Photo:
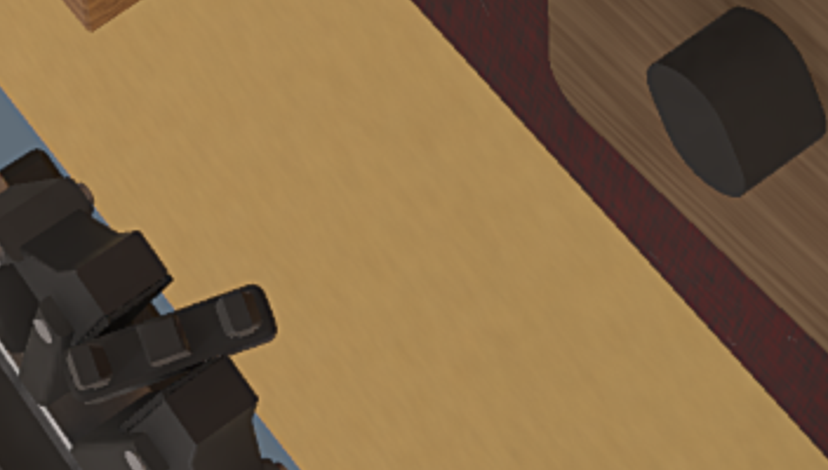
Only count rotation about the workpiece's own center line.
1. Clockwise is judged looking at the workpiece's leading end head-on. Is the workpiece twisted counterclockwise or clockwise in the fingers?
clockwise

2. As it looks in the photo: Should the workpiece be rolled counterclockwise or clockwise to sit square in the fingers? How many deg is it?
counterclockwise, 15.7°

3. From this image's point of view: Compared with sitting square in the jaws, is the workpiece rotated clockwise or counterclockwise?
clockwise
